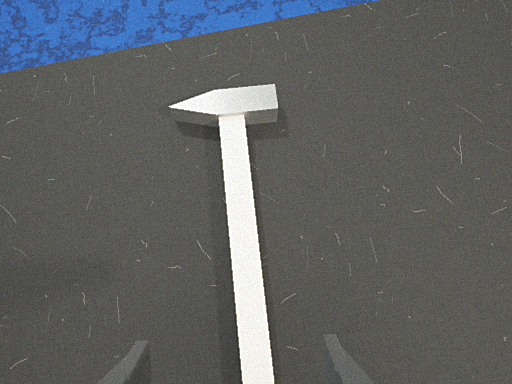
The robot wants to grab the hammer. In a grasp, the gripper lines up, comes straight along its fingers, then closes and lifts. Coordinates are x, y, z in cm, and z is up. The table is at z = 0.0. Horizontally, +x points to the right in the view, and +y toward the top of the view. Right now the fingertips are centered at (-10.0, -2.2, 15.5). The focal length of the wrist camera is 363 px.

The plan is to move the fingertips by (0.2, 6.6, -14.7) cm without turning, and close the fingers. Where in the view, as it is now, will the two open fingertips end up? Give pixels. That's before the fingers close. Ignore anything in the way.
(208, 251) and (292, 248)

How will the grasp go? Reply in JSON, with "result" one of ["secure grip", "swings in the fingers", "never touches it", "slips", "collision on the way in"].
{"result": "swings in the fingers"}

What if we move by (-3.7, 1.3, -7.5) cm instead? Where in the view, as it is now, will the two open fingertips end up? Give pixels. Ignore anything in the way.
(128, 321) and (242, 317)

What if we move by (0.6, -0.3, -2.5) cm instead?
(178, 361) and (327, 356)

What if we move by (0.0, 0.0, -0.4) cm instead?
(153, 359) and (321, 353)
